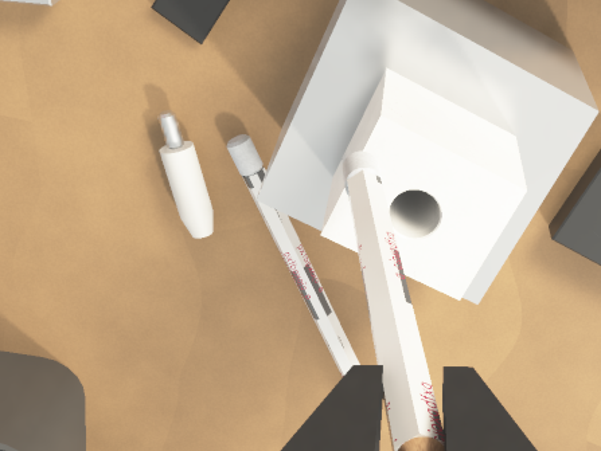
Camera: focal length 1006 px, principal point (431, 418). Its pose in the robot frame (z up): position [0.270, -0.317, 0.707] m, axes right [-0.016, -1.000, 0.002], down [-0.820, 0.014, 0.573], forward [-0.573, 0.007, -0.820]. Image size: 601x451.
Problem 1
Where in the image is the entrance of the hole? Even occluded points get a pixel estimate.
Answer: (414, 214)
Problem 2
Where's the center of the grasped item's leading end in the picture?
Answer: (360, 167)
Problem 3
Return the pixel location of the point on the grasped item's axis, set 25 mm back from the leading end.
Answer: (370, 214)
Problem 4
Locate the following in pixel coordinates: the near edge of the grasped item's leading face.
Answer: (361, 154)
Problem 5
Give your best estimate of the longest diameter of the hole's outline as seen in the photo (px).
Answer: 52
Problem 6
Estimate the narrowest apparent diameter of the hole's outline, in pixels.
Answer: 48
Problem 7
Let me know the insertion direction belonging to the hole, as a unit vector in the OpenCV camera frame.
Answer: [0.00, -0.57, 0.82]
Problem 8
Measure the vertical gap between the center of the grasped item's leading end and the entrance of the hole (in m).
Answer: 0.0074
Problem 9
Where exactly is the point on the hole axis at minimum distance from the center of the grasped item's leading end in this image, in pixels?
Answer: (414, 228)
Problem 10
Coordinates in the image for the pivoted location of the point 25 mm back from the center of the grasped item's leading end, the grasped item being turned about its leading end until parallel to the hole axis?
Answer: (353, 214)
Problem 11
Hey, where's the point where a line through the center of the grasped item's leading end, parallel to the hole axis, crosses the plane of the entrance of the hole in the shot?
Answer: (362, 155)
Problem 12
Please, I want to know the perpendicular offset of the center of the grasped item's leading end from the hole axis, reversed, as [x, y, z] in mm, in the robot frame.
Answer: [-14.4, -11.3, 0.0]
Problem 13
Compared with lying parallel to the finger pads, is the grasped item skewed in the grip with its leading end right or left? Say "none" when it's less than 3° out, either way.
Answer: Left
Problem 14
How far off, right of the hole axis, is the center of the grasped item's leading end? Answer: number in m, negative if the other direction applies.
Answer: -0.0129
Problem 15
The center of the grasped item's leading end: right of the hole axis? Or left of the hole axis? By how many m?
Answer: 0.0129 m left
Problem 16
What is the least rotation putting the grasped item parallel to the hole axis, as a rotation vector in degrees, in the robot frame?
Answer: [-8, 1, 0]
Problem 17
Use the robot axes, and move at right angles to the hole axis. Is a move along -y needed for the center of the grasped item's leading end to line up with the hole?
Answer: Yes
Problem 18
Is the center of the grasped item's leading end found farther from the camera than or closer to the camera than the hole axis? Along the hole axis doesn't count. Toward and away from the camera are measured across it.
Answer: Closer
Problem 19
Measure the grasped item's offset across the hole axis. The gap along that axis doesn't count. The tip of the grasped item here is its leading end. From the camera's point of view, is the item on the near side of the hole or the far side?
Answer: The near side.
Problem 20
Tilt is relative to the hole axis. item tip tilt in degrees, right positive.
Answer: -8
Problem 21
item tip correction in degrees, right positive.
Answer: 8
